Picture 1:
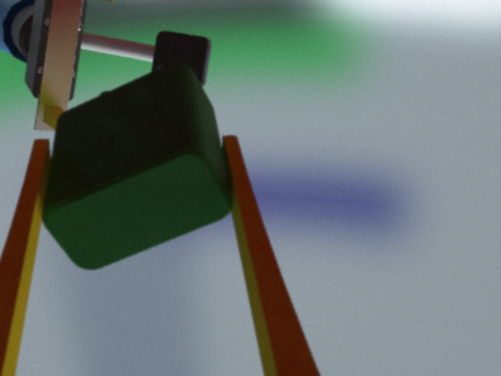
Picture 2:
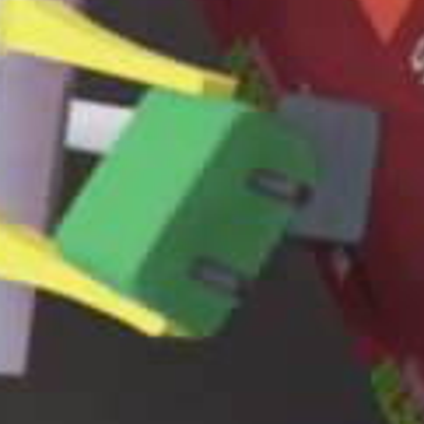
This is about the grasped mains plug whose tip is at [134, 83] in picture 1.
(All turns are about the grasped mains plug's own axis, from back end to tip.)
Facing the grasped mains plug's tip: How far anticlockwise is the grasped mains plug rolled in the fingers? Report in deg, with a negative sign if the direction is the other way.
-26.8
